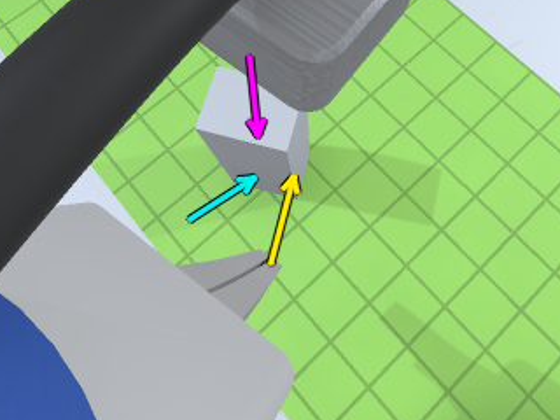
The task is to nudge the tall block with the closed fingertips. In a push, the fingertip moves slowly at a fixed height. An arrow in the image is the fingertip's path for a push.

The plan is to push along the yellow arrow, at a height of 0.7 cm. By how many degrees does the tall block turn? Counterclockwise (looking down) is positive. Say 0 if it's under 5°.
22
